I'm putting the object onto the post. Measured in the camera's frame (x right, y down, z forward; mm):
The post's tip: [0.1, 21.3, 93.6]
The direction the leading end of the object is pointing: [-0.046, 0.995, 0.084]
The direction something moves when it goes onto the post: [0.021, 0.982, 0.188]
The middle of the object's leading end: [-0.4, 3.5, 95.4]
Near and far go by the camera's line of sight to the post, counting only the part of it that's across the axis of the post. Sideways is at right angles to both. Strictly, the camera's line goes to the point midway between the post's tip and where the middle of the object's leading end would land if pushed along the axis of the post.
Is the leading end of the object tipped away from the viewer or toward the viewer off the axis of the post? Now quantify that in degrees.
toward, 6°

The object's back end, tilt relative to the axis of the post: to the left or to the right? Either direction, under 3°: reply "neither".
right

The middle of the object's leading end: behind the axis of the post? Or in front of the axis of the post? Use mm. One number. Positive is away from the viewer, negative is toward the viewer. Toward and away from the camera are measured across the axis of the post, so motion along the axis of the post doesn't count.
5.2
